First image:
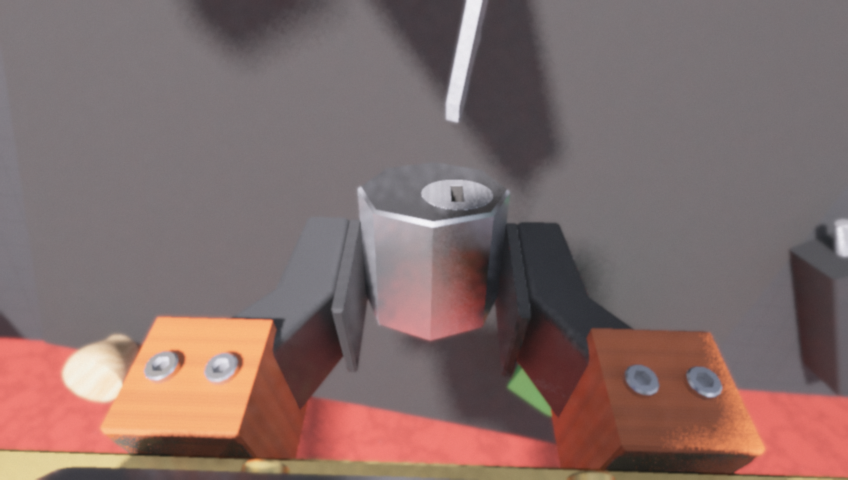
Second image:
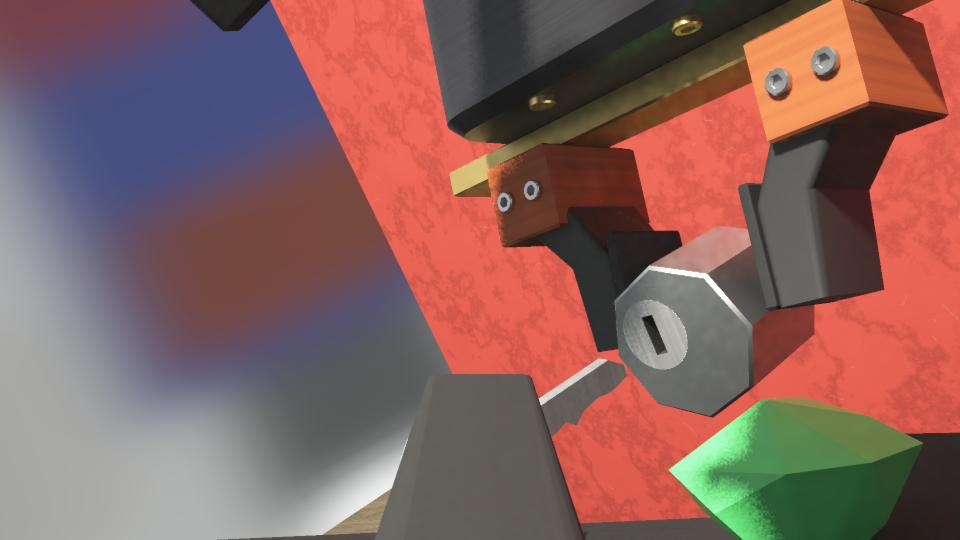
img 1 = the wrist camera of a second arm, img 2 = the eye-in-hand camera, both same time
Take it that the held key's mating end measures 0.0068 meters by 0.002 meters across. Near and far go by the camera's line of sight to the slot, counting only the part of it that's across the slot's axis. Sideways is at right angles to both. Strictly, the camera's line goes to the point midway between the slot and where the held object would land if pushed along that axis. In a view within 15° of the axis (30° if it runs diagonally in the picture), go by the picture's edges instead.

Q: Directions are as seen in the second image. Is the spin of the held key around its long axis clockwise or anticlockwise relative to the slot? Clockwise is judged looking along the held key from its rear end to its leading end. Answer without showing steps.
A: Clockwise
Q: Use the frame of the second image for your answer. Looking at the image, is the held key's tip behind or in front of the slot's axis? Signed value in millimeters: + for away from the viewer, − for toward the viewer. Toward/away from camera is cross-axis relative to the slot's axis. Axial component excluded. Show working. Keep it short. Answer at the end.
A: The second image: leading end at x=620, y=369, slot at x=654, y=334
The first image: leading end at x=453, y=119, slot at x=457, y=193
Let g be the gap along the axis, d the offset away from the second image's camera, and s the offset downward in the second image
s ≈ 1.5 mm
In the second image it looks 7.6 mm out along the axis: 0.64 g + 0.77 d - 0.01 s = 7.6
In the first image it looks 12.3 mm out along the axis: 0.91 g + 0.14 d + 0.39 s = 12.3
Solving: g = 13.0 mm, d = -0.9 mm
So: -0.9
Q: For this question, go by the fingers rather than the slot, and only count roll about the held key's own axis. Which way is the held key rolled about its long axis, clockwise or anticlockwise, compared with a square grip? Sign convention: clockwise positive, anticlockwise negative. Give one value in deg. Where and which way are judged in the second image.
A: -25
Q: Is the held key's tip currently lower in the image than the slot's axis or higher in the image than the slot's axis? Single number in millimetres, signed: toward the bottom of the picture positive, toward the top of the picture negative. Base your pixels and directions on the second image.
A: 1.5
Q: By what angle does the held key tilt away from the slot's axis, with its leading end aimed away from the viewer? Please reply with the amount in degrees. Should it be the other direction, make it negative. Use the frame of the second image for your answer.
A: -10
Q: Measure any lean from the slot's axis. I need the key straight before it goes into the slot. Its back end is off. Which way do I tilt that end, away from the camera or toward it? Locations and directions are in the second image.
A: Toward the camera.
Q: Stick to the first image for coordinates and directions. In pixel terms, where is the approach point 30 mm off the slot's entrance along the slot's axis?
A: x=467, y=4
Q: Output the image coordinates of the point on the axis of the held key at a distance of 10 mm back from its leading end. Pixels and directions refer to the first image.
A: x=466, y=56
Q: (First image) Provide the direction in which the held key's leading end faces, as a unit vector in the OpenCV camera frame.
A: [-0.18, 0.87, 0.46]
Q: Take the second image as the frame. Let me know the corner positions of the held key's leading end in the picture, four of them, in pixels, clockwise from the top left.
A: x=614, y=363, x=624, y=364, x=627, y=376, x=617, y=374
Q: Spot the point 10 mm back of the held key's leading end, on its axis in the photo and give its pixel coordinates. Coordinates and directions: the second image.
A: x=578, y=398
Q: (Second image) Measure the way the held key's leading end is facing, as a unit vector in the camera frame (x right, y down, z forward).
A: [0.74, -0.40, 0.55]
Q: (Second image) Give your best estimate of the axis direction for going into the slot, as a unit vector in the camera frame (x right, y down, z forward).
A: [0.66, -0.31, 0.68]
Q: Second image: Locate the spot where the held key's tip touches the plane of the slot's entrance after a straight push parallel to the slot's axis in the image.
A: x=662, y=340
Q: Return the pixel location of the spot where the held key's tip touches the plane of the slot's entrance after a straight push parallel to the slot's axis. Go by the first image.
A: x=450, y=190
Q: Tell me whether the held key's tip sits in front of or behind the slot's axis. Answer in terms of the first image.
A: Behind
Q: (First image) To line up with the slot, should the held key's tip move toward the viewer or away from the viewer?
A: Toward
